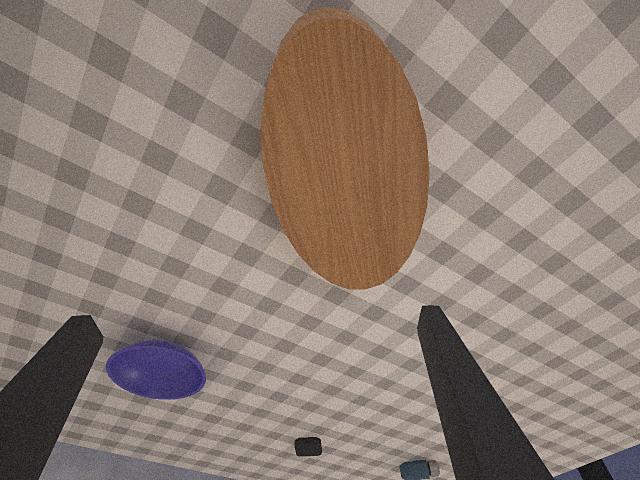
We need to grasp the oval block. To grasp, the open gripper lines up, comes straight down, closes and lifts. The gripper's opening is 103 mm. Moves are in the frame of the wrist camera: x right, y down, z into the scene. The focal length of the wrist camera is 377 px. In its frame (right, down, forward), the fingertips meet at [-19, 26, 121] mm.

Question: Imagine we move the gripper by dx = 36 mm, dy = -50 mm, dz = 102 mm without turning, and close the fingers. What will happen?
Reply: It's held firmly, and lifts cleanly.

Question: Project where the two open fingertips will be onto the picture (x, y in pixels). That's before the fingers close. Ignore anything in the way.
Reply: [261, 201] and [435, 196]
